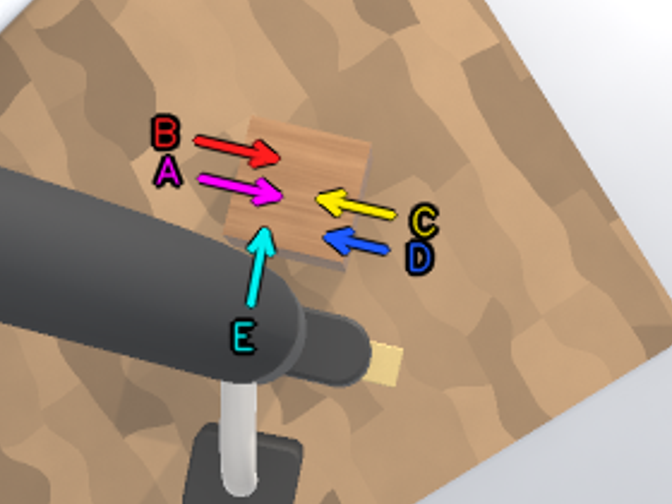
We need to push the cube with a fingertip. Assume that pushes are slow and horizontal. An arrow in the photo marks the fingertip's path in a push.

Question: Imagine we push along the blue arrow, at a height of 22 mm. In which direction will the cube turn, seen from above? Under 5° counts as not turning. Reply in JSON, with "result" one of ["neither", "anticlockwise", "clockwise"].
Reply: {"result": "clockwise"}
